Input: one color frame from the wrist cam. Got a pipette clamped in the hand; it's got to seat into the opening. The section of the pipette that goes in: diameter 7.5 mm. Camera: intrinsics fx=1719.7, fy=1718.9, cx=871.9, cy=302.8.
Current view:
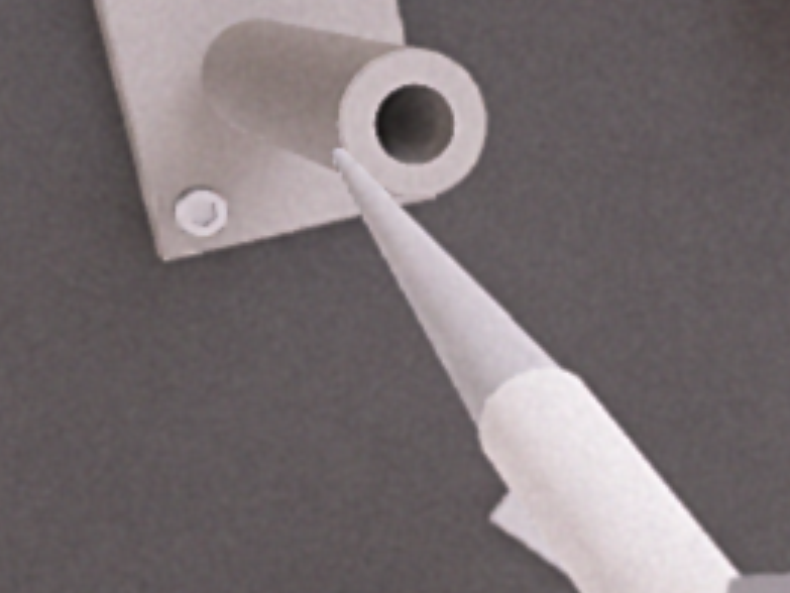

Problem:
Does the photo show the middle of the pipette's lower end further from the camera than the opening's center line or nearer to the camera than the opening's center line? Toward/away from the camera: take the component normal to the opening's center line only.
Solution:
Nearer

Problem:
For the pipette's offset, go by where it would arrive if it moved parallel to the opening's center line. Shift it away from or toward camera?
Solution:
Away

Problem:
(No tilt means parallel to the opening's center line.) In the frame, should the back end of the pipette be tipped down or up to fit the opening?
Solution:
up

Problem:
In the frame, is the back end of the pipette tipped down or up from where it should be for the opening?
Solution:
down

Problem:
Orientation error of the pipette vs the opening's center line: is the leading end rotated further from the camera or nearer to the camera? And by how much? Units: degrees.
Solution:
Nearer, 6.0°

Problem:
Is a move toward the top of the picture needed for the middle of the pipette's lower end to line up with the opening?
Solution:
Yes

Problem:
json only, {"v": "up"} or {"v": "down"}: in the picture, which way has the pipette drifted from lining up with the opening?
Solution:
{"v": "down"}
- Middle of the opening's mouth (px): (415, 124)
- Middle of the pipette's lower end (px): (338, 155)
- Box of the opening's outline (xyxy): [374, 83, 454, 165]
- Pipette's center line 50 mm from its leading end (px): (530, 412)
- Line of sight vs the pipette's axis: 26.6°
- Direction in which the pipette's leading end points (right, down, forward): [-0.51, -0.43, 0.74]
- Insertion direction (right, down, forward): [-0.53, -0.18, 0.83]
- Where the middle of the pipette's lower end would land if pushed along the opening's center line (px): (313, 145)
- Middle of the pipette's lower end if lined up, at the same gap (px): (444, 133)
